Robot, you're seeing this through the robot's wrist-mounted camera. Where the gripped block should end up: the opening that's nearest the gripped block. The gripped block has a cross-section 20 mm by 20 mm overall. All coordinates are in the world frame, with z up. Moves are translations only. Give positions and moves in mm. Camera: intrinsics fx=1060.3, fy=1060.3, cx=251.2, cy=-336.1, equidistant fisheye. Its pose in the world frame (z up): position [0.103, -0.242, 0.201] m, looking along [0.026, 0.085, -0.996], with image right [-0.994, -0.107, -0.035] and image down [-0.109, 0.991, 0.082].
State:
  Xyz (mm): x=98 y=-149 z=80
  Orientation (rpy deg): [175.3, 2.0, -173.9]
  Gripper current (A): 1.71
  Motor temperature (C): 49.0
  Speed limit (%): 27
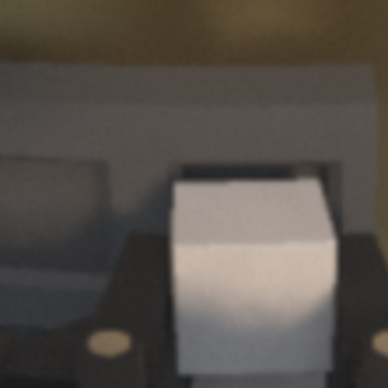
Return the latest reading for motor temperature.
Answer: 49.0 C
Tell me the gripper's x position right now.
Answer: 98
